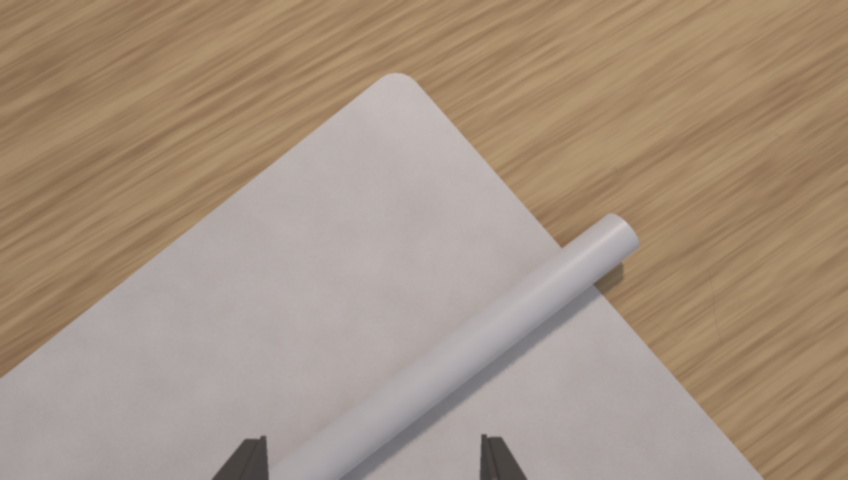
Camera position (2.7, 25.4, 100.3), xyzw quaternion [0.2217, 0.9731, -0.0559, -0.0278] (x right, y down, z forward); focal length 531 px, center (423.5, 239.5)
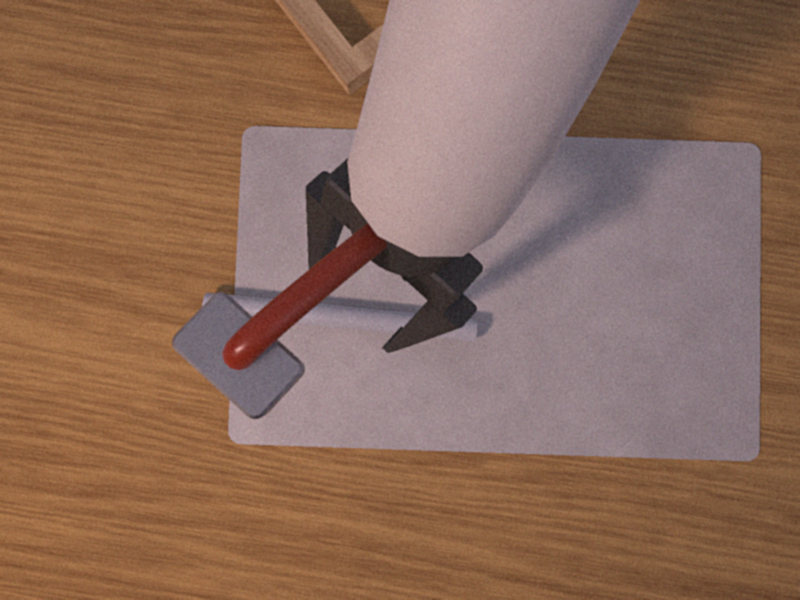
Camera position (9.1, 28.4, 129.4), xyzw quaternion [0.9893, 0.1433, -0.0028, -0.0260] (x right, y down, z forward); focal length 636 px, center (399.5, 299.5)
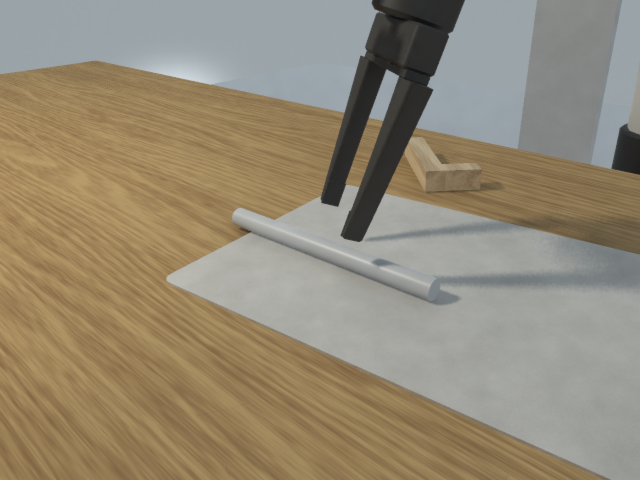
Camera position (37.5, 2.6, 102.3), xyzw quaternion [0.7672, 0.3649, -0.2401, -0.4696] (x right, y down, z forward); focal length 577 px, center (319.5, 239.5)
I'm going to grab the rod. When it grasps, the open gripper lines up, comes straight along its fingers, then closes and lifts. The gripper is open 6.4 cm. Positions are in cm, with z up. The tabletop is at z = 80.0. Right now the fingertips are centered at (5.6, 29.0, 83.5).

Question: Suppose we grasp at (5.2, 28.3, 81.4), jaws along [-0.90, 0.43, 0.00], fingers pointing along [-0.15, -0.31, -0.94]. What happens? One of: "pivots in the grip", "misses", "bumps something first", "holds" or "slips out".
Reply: slips out
